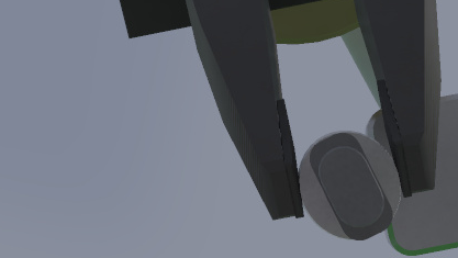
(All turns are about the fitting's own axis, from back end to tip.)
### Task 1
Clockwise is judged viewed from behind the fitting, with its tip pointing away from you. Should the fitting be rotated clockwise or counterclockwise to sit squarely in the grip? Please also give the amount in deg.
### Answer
Counterclockwise, 15°
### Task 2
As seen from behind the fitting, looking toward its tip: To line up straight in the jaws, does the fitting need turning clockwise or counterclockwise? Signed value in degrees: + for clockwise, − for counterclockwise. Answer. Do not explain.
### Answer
-15
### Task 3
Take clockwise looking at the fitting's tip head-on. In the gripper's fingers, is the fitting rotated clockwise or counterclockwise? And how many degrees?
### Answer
Counterclockwise, 15°
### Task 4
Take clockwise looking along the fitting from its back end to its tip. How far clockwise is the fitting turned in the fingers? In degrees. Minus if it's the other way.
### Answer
15
